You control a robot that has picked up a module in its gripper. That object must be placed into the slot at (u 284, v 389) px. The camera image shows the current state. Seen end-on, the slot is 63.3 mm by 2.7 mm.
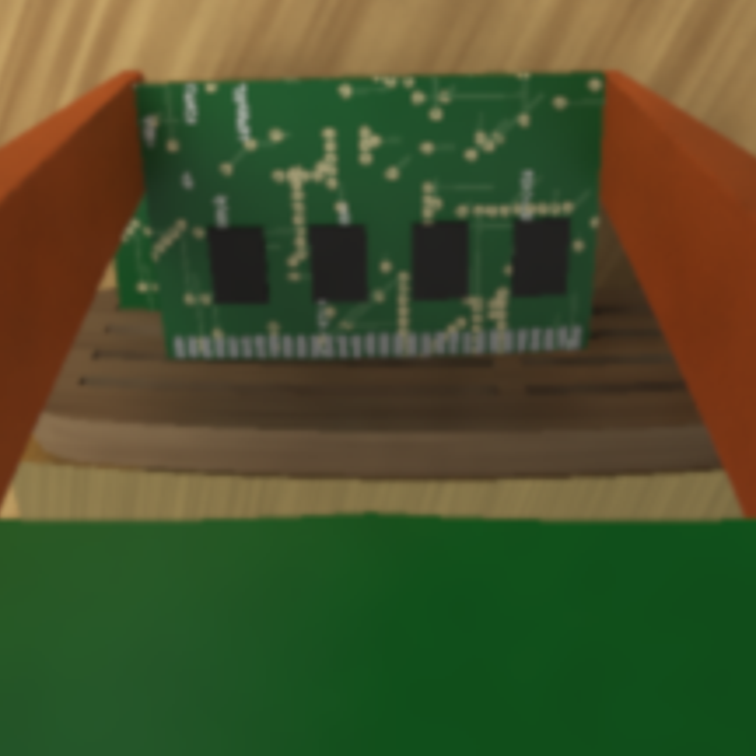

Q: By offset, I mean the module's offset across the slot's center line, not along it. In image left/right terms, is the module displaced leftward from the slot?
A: No
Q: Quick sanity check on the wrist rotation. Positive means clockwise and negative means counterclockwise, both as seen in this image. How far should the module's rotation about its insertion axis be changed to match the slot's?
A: 2°
